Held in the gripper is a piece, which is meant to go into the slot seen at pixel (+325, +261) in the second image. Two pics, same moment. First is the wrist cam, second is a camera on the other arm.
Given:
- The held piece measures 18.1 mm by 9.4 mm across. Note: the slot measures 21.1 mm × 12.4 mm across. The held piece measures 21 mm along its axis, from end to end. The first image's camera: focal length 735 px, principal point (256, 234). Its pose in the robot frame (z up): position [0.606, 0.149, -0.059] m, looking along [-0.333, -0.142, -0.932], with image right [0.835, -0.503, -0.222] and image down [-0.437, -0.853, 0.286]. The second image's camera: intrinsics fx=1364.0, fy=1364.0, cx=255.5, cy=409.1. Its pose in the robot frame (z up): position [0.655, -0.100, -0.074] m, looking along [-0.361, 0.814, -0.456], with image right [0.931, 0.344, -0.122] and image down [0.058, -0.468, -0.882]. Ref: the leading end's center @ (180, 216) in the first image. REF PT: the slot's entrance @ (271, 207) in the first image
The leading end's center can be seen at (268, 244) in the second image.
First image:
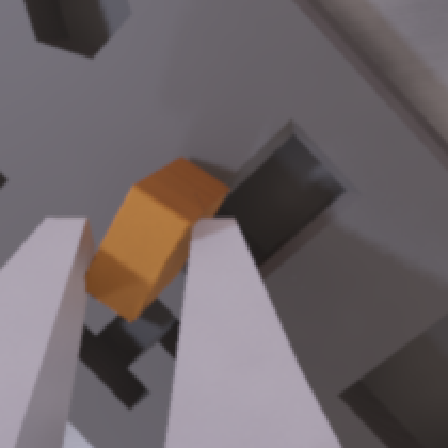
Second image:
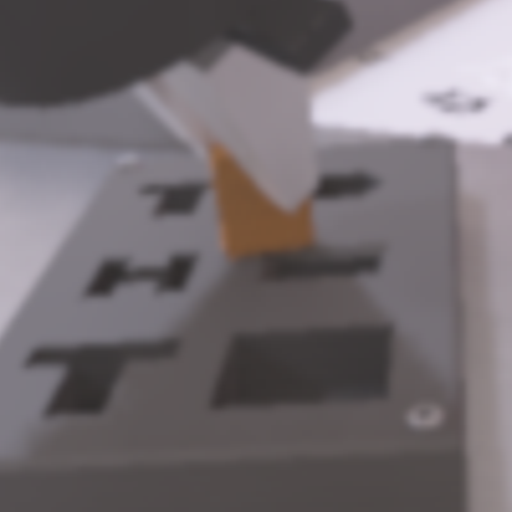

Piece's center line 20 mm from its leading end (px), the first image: (134, 254)
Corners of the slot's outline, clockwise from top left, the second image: (275, 253), (380, 246), (378, 270), (268, 277)
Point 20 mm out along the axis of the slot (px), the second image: (314, 163)
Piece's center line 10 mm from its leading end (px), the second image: (262, 197)
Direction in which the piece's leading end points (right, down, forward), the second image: [0.12, 0.88, 0.46]
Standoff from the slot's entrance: 1.1 mm
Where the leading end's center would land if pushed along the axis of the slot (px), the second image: (268, 249)
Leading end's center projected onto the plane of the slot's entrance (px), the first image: (182, 214)

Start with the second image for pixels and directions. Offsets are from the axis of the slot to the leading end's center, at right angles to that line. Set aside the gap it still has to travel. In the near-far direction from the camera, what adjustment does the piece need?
Move it nearer the camera.

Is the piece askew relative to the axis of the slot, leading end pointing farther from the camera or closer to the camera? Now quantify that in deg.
0 degrees

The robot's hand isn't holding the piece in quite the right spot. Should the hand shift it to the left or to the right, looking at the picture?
It should shift it to the right.

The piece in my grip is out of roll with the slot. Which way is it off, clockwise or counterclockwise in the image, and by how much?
Counterclockwise, by 14°.

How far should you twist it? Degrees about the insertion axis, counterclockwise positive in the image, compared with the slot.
-14

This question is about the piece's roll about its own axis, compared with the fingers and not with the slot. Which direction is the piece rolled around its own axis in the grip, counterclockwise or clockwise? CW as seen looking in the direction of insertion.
Clockwise

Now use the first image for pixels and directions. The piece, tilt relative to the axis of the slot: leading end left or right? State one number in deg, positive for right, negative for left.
0
